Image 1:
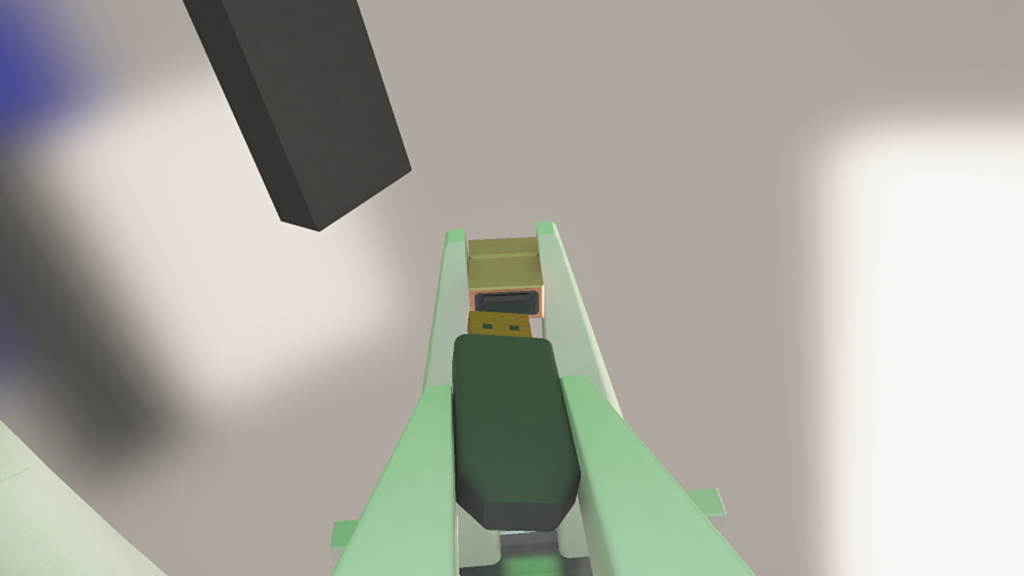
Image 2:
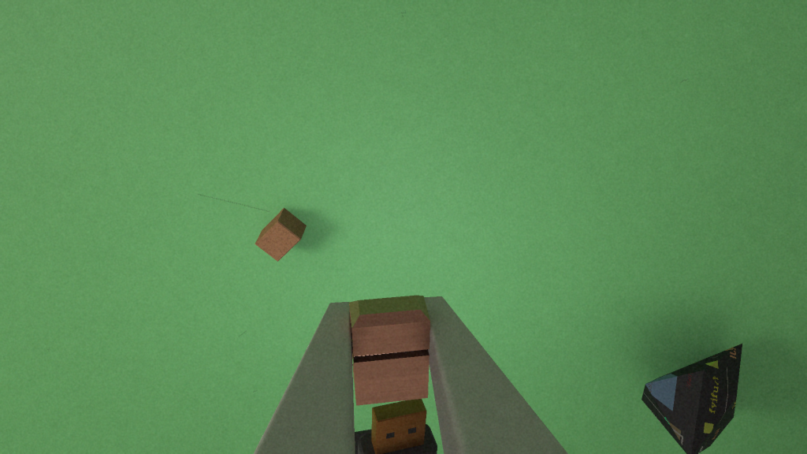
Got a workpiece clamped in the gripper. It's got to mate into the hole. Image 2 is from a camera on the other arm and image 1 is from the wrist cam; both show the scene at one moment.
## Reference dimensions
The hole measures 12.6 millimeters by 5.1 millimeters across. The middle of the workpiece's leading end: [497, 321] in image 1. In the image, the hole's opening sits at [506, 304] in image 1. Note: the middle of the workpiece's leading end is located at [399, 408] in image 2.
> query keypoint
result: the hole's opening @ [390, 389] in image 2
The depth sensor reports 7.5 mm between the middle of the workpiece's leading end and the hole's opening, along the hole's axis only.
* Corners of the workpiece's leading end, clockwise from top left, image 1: [469, 309], [528, 313], [525, 332], [466, 328]
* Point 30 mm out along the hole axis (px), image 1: [513, 393]
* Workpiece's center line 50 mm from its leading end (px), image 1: [520, 502]
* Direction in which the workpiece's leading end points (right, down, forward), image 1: [-0.08, -0.49, 0.87]
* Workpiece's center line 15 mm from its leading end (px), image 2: [397, 450]
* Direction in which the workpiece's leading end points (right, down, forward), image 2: [0.04, -0.84, -0.54]
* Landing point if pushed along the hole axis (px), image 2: [399, 385]
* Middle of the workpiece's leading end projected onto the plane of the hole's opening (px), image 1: [496, 301]
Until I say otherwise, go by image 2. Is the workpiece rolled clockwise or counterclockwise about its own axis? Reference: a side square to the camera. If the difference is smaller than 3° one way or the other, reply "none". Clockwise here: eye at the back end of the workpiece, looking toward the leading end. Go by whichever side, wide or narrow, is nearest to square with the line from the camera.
Clockwise
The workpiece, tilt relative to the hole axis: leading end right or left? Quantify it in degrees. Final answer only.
Right, 2°
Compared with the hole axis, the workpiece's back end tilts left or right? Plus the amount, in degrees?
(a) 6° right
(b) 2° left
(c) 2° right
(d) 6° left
b
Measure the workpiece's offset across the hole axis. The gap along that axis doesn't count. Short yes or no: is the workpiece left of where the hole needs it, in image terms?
No
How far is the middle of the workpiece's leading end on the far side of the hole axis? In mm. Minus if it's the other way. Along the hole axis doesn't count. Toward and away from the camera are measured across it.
+0.9
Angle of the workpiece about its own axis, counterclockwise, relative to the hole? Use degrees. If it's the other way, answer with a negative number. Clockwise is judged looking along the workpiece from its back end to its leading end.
-9
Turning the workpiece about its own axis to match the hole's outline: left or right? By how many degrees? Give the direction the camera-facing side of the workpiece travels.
Left, 9°
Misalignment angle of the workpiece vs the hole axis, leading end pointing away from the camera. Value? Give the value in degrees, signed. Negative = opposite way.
-1
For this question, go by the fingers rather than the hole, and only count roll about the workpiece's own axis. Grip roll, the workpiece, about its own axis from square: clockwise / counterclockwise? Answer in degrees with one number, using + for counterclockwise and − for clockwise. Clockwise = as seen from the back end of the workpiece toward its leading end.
-9
